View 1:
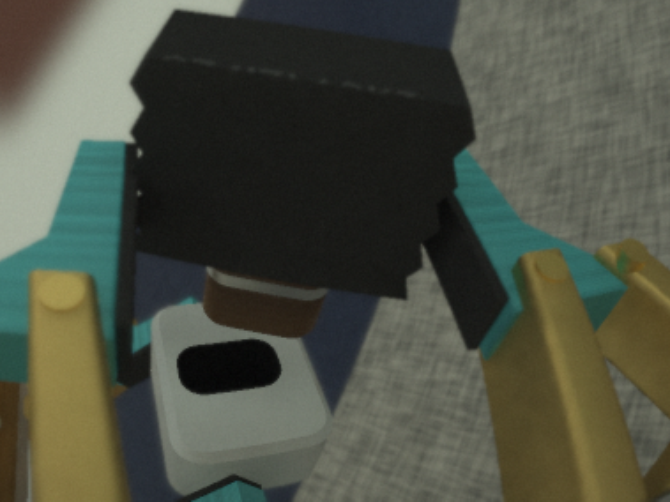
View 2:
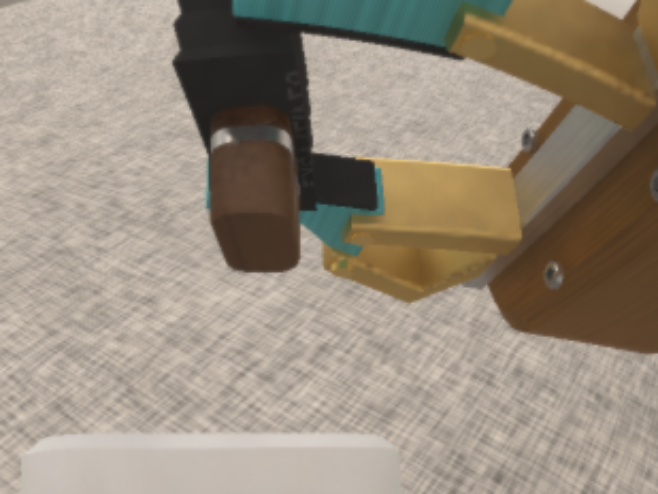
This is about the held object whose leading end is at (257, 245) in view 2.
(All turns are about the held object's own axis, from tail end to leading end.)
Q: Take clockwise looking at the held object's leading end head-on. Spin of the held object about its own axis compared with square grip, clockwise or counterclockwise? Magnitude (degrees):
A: 16 degrees counterclockwise

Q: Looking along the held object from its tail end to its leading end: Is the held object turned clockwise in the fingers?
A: Yes

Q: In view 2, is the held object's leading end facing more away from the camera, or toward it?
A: Toward

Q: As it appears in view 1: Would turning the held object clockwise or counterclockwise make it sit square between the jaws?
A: Counterclockwise

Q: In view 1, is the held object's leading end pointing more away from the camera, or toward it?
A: Away
